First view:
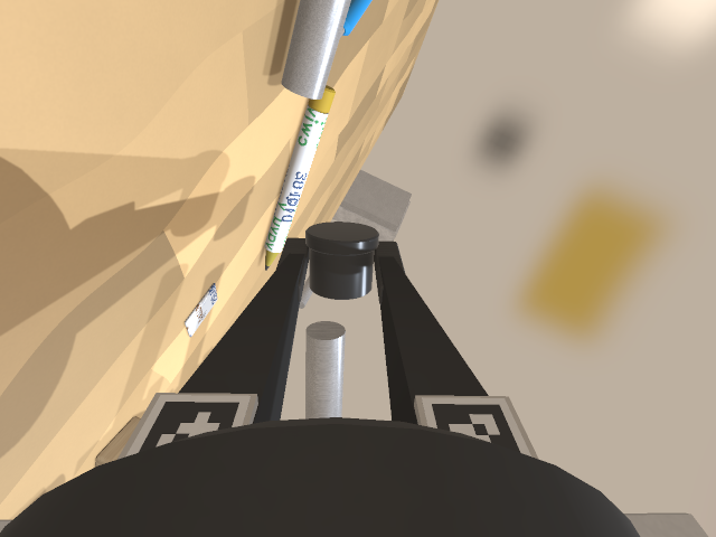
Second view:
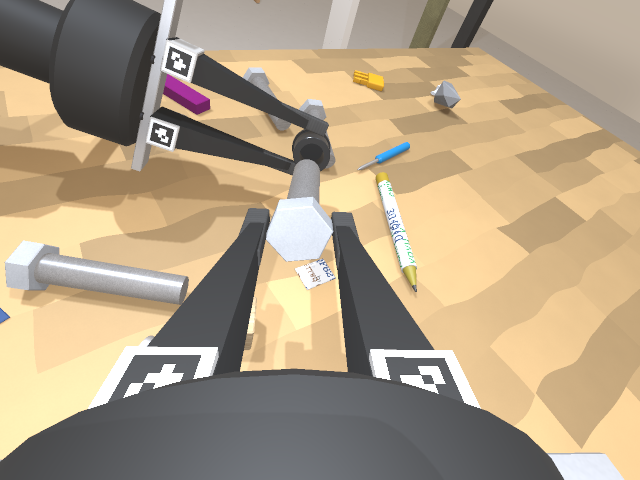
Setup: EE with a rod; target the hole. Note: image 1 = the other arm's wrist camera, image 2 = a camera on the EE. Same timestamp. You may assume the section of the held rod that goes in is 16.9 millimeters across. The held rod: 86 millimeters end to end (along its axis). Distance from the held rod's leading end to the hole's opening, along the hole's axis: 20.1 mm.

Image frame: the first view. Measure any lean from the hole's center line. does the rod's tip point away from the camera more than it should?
yes
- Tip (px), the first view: [325, 330]
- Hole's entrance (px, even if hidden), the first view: [340, 286]
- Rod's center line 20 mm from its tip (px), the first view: [324, 370]
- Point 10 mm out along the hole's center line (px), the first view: [340, 308]
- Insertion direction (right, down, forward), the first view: [0.05, -0.94, -0.34]
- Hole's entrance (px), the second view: [311, 156]
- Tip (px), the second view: [306, 172]
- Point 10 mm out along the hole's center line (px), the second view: [311, 160]
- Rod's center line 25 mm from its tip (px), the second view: [305, 185]
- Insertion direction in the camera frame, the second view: [-0.05, -0.48, 0.88]
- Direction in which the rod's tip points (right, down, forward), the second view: [-0.01, -0.46, 0.89]
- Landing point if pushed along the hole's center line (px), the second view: [306, 162]
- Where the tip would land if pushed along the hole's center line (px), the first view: [326, 287]

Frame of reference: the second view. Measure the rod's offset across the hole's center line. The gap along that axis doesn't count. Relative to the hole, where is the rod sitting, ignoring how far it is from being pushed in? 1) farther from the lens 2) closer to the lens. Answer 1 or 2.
1

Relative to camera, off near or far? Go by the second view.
Far
